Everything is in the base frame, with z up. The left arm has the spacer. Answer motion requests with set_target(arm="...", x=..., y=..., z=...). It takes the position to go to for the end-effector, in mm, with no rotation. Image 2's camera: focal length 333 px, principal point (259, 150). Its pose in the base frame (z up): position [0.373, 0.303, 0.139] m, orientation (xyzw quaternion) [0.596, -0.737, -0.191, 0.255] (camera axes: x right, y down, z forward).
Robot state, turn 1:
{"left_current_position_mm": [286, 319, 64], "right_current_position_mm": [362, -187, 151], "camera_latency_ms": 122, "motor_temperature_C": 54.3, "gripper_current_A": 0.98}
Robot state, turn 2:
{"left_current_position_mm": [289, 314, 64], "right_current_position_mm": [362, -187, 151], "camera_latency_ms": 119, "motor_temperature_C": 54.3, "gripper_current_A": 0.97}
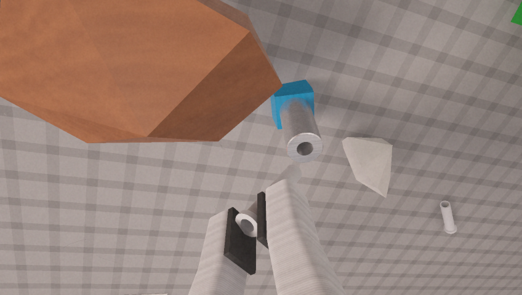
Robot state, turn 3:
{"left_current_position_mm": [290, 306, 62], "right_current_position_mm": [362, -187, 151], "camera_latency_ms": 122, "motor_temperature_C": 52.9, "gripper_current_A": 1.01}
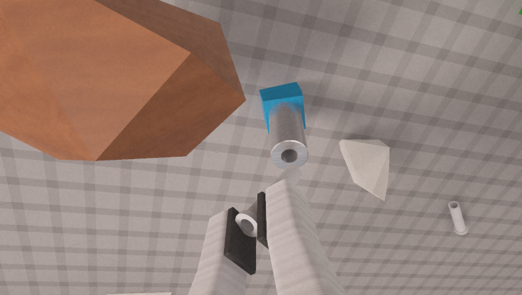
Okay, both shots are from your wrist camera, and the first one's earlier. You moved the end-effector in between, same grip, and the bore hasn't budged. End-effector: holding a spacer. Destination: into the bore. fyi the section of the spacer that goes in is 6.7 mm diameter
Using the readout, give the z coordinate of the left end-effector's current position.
62
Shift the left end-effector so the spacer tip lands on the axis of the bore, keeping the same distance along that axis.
set_target(arm="left", x=292, y=307, z=62)
